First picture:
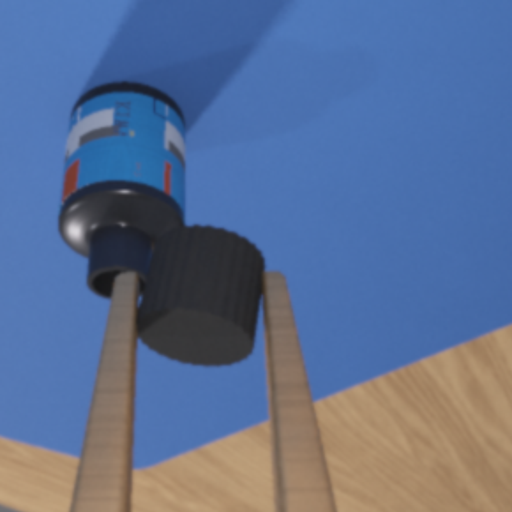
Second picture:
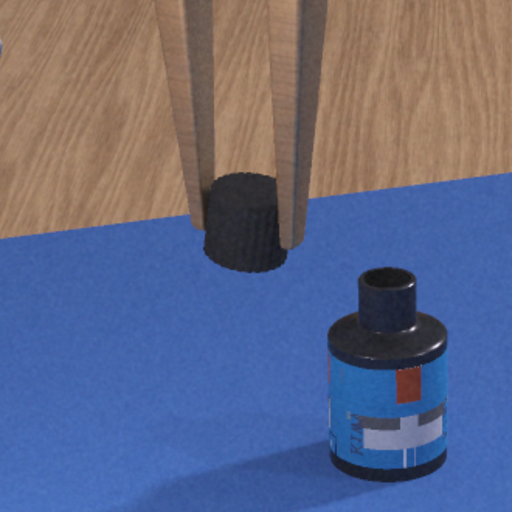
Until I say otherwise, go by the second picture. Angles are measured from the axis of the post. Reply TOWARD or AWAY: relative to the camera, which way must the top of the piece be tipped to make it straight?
AWAY

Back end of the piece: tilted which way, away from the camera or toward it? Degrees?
Toward the camera, 5°

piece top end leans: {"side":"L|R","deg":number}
{"side":"R","deg":9}

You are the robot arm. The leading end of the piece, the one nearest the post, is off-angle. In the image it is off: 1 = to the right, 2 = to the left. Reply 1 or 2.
2

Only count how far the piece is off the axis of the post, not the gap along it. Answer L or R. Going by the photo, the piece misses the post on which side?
L

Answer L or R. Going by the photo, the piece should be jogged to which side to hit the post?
R

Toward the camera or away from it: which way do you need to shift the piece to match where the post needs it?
Away

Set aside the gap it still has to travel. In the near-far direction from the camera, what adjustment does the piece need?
Move it farther from the camera.
